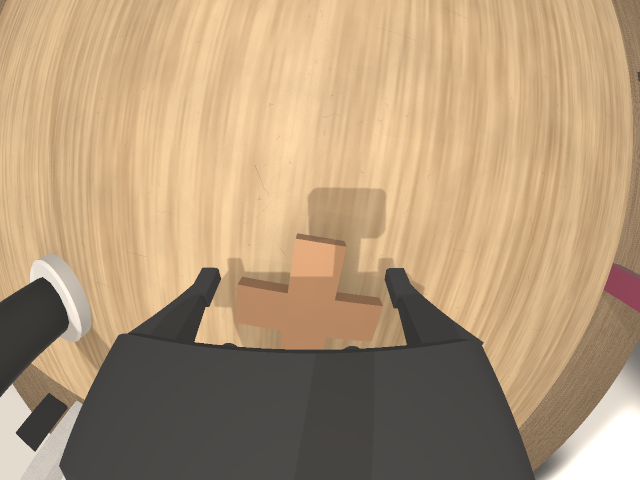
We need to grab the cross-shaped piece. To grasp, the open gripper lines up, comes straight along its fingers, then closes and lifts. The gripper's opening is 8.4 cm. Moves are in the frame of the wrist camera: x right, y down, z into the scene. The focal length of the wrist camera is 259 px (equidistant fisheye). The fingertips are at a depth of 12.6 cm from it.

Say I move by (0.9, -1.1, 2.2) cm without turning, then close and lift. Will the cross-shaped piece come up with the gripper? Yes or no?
Yes

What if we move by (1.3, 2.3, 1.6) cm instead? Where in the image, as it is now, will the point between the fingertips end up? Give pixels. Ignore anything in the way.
(327, 310)

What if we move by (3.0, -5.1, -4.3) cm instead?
(380, 142)
